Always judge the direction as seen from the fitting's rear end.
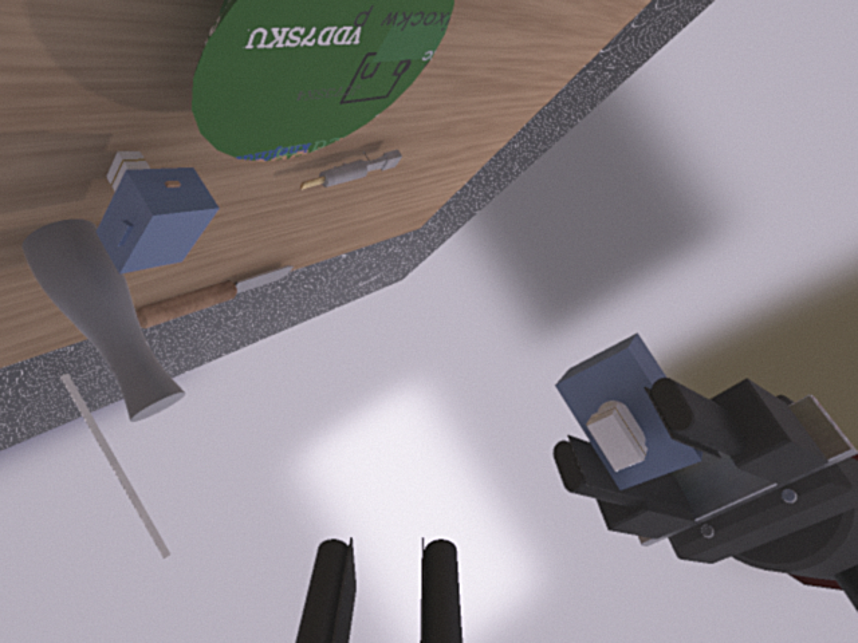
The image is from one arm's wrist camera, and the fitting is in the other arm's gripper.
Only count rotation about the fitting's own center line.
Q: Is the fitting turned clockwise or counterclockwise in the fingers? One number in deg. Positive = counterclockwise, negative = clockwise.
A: +7.2
